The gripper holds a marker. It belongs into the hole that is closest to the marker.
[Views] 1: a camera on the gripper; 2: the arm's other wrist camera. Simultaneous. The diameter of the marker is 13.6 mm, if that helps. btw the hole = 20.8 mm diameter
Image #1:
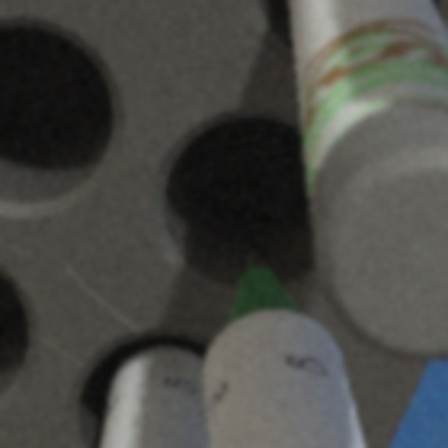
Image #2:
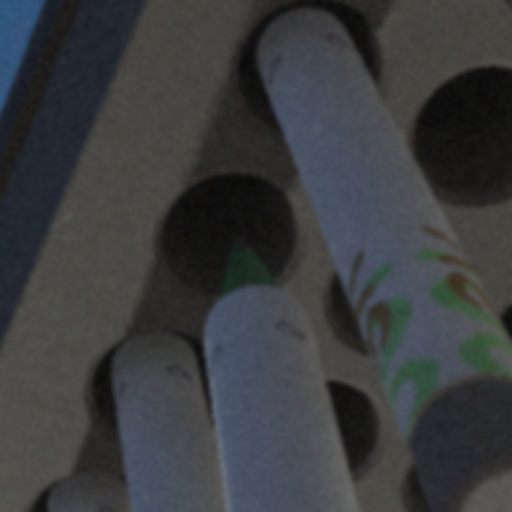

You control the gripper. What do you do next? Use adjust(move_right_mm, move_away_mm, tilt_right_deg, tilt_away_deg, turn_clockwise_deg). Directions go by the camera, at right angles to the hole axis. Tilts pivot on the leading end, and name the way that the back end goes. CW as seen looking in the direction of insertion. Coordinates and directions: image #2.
adjust(-1.1, 3.5, 2, 6, 0)
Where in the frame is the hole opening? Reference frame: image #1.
(253, 208)
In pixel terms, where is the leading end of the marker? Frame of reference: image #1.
(253, 258)
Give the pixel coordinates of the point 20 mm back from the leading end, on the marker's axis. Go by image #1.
(266, 332)
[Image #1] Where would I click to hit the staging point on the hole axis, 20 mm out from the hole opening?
(253, 261)
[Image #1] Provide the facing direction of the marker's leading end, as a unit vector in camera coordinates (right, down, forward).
[-0.01, -0.38, 0.93]
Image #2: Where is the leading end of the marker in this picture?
(239, 240)
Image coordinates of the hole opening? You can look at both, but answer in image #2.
(231, 240)
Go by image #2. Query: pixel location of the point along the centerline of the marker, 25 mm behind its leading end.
(254, 317)
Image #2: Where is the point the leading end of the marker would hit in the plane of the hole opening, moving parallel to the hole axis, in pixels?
(232, 217)
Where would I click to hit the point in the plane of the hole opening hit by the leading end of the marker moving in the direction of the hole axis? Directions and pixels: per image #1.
(253, 239)
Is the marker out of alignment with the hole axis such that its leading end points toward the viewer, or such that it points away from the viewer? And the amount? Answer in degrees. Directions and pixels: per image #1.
5° toward
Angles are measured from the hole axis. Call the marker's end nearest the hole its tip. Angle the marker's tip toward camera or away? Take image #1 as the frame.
away
